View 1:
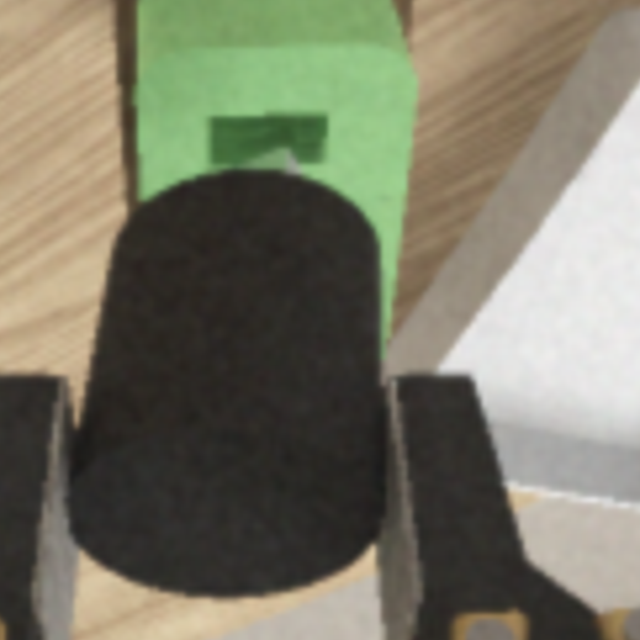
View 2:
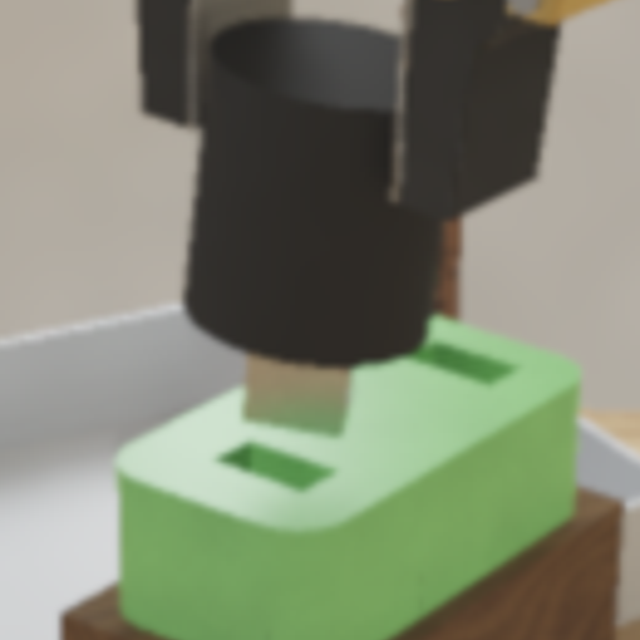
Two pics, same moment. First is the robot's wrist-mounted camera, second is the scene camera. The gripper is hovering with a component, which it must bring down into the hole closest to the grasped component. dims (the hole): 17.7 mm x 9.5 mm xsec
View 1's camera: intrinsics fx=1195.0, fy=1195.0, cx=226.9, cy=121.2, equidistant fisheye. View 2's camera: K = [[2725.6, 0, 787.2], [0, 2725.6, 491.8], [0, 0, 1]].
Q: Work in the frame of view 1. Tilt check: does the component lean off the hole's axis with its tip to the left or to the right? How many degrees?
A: Right, 7°
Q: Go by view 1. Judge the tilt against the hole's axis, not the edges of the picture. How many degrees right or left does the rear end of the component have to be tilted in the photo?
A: 7° right.
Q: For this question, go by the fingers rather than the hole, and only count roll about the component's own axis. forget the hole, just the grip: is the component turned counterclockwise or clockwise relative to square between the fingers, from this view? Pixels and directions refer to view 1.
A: counterclockwise
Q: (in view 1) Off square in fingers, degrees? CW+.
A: -28°
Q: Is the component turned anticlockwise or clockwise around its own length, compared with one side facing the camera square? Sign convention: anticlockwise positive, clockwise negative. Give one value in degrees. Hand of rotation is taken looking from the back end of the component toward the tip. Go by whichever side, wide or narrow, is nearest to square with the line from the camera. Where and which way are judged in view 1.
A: 31
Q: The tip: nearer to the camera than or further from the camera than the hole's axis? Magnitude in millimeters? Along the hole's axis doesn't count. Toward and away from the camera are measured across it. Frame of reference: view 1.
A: Further, 1 mm
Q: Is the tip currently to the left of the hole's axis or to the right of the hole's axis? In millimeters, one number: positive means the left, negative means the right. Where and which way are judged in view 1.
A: 3
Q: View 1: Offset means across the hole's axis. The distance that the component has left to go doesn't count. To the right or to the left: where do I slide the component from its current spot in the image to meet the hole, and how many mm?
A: To the right, 3 mm
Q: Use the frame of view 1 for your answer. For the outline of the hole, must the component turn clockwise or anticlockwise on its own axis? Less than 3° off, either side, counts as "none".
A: Clockwise
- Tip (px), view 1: [251, 181]
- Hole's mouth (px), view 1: [267, 140]
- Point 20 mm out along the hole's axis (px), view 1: [278, 229]
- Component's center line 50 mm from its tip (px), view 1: [227, 458]
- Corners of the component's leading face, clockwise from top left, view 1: [195, 181], [286, 146], [307, 181], [218, 214]
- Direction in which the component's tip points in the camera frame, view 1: [0.07, -0.59, 0.81]
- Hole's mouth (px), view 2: [275, 465]
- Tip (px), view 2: [295, 419]
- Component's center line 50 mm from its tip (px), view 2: [330, 119]
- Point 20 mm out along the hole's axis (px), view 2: [276, 347]
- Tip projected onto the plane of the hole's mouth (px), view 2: [294, 469]
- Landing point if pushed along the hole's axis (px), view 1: [247, 146]
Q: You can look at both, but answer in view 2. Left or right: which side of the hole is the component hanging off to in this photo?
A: right
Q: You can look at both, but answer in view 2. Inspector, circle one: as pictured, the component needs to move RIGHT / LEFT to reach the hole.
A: Left
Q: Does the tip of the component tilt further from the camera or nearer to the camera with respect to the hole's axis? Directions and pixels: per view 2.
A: Further
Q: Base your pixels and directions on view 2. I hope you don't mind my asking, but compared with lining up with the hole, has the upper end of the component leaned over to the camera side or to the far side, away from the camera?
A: Camera side
